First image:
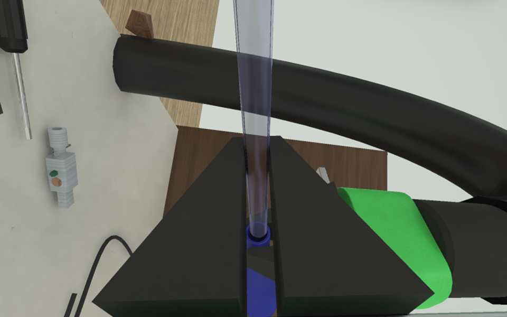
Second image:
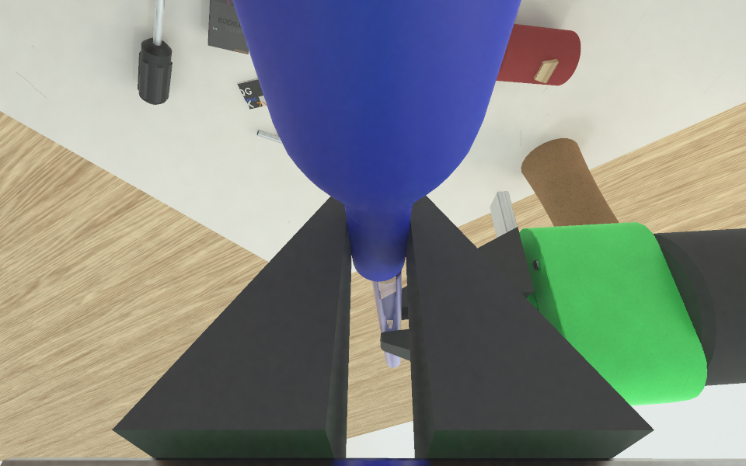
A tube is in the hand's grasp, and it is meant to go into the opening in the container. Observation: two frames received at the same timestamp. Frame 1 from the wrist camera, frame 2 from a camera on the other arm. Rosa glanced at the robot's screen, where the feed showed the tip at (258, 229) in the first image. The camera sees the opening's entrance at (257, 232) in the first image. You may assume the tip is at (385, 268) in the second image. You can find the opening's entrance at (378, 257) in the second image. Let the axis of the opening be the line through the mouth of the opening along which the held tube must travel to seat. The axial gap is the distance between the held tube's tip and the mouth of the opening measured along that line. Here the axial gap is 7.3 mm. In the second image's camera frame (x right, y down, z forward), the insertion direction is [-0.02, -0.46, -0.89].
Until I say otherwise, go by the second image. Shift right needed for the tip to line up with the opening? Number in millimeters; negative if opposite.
-2
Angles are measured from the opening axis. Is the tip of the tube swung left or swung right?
It's swung left.
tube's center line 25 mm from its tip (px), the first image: (258, 207)
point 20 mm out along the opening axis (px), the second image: (378, 282)
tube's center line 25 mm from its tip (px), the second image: (388, 295)
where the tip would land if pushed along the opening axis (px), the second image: (386, 258)
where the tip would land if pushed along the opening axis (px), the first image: (258, 235)
